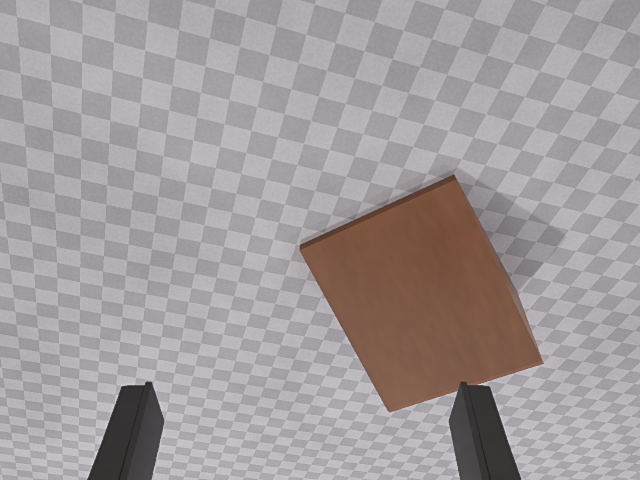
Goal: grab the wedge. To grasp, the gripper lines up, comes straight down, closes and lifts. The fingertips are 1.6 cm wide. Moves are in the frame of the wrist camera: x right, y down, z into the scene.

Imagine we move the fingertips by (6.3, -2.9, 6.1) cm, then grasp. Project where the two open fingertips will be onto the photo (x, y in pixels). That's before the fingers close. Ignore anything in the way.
(402, 260) and (599, 260)

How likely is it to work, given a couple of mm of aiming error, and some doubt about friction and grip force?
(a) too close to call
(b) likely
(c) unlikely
c

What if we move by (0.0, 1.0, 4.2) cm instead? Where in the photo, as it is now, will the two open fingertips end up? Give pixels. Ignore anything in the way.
(199, 392) and (420, 392)

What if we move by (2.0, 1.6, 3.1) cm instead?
(263, 427) and (499, 427)
